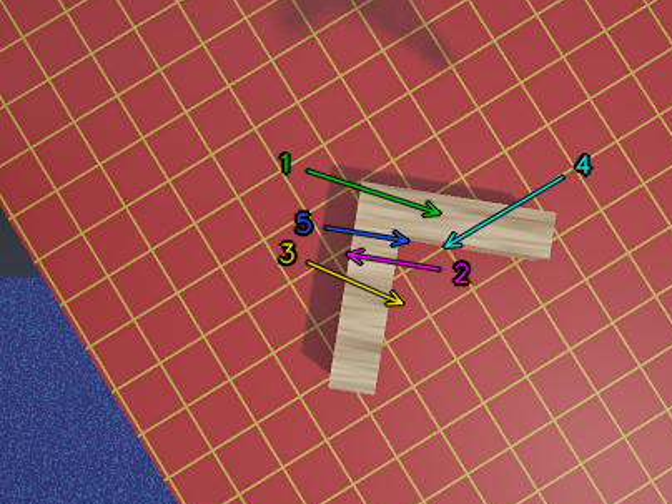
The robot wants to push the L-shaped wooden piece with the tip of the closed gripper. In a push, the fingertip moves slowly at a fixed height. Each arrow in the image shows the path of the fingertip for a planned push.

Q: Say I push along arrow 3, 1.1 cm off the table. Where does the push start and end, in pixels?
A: From (307, 262) to (401, 303)

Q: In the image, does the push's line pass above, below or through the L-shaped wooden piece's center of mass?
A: Below it

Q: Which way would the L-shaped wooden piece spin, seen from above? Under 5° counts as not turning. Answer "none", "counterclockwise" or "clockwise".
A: counterclockwise
